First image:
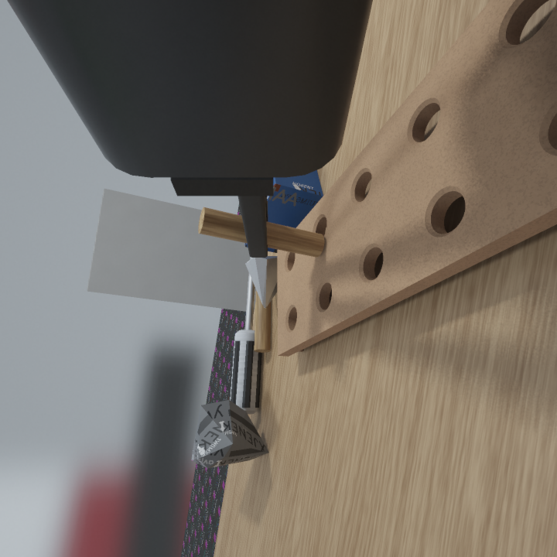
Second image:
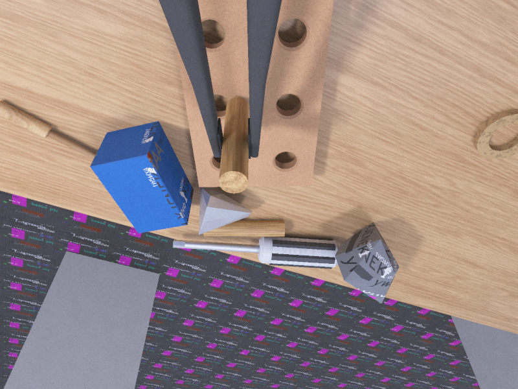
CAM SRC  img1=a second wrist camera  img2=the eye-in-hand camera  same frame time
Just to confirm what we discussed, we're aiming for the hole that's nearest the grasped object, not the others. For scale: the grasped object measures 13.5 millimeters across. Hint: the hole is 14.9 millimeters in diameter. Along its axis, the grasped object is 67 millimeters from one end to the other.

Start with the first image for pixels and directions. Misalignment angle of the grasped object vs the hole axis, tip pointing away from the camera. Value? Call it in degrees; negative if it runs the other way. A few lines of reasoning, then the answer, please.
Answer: If it were straight, the grasped object would be seen about 64° from end-on
It's seen about 63° from end-on
Its tail end leans 64 - 63 = 1° toward the camera, so its tip points away from the camera
So: 1

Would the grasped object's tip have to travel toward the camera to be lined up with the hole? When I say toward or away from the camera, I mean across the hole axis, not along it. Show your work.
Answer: The first image: tip at (318, 245), hole at (319, 229)
The second image: tip at (237, 107), hole at (217, 107)
Let g be the gap along the axis, d the offset away from the first image's camera, and s the offset downward in the first image
s ≈ 9.4 mm
In the first image it looks -1.7 mm out along the axis: 0.9 g + 0.43 d - 0.01 s = -1.7
In the second image it looks -1.8 mm out along the axis: 0.52 g + 0.79 d + 0.33 s = -1.8
Solving: g = 1.7 mm, d = -7.3 mm
So: No
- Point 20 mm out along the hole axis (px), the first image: (288, 221)
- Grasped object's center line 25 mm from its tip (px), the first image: (278, 237)
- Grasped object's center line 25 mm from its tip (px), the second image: (236, 131)
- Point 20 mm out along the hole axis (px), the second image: (215, 126)
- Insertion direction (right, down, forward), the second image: [0.00, -0.69, 0.72]
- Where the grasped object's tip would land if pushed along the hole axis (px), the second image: (237, 105)
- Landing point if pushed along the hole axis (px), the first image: (321, 246)
